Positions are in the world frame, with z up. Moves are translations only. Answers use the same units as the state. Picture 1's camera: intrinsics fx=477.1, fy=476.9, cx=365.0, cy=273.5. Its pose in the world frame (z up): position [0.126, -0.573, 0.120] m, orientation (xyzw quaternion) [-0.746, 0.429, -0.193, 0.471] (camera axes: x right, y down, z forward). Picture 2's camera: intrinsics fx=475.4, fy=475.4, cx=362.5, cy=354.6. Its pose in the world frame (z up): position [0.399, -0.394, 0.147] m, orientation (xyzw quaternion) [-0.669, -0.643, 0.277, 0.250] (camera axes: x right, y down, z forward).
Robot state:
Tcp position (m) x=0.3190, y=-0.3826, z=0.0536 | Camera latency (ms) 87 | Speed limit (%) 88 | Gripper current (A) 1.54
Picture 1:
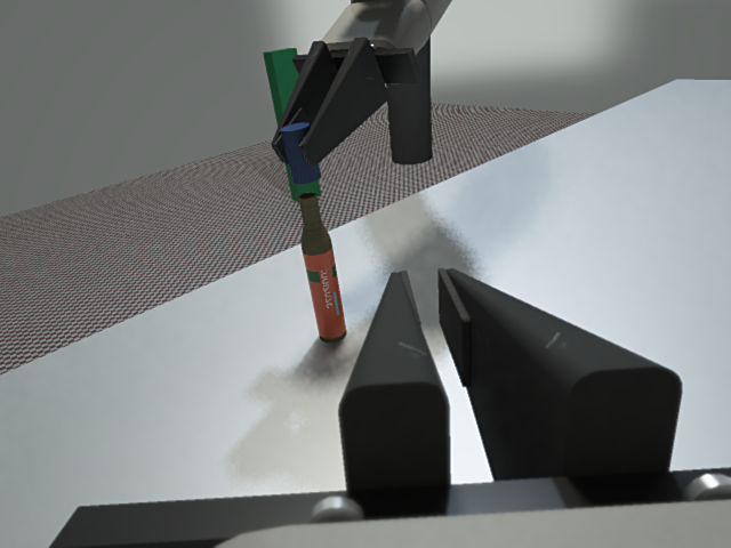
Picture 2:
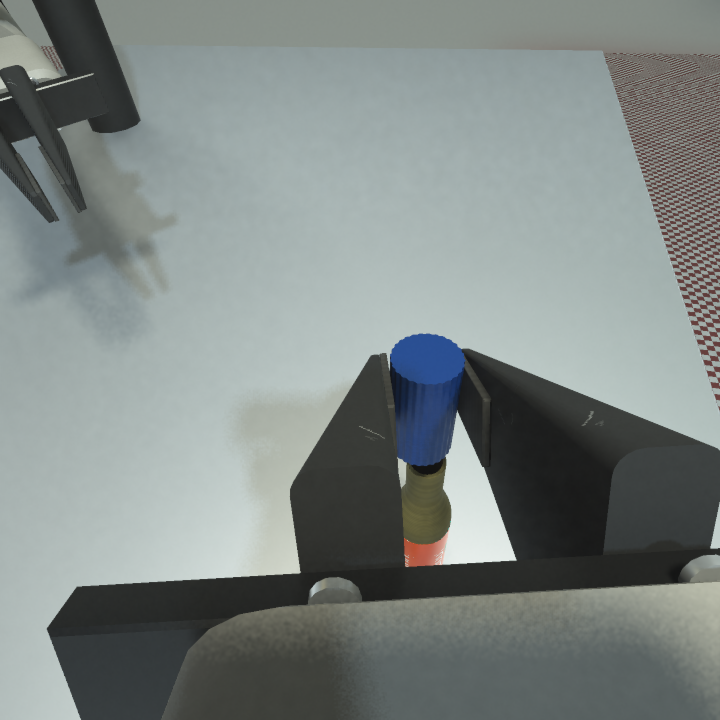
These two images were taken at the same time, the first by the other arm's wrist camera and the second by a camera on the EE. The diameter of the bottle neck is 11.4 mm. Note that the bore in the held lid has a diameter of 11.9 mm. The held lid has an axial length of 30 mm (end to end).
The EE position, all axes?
x=0.3190, y=-0.3826, z=0.0536

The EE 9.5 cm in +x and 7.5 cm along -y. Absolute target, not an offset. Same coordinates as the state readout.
x=0.4140, y=-0.4576, z=0.0536
